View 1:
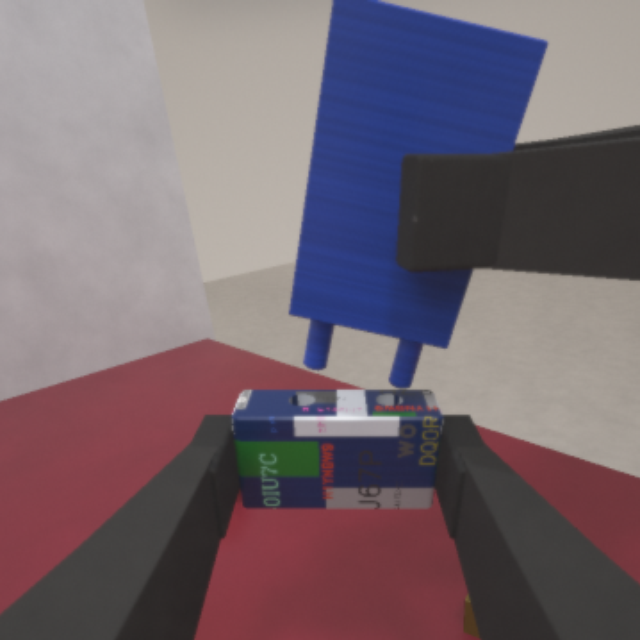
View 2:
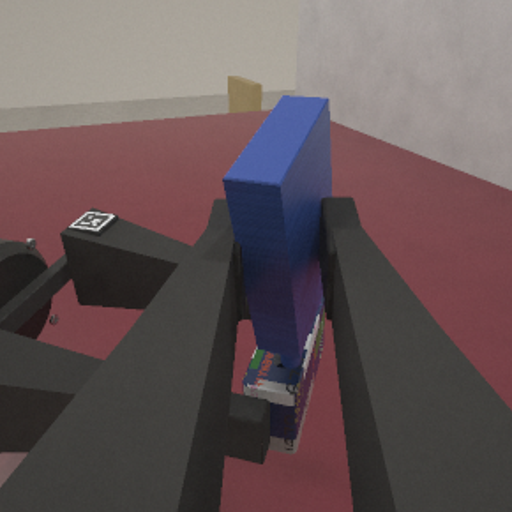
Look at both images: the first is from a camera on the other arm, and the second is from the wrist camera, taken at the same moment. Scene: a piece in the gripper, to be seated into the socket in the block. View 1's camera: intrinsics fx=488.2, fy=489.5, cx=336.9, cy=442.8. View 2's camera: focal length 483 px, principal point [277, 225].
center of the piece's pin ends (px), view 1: [357, 375]
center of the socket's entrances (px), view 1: [345, 400]
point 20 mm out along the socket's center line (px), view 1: [346, 327]
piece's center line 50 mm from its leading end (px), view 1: [404, 171]
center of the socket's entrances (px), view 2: [291, 335]
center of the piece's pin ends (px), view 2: [302, 331]
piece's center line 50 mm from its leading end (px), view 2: [290, 216]
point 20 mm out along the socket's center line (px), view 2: [291, 289]
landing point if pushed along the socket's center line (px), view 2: [301, 343]
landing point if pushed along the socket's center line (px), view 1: [356, 393]
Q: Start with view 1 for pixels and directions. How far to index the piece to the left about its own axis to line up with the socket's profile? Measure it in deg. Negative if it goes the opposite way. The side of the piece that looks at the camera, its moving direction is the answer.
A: -5
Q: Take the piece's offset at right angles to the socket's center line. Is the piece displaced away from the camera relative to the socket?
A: Yes
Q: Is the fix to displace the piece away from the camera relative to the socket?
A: No
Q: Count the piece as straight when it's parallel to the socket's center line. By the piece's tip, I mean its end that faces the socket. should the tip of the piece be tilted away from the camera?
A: no
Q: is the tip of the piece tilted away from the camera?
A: yes
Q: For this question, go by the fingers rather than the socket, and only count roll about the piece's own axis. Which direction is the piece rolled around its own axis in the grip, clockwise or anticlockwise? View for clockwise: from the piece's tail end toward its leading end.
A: clockwise
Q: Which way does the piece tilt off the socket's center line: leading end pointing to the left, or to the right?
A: left
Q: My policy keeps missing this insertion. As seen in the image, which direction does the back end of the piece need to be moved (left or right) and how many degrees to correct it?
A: Left, 11 degrees
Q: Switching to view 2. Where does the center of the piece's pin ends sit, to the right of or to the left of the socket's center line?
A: right
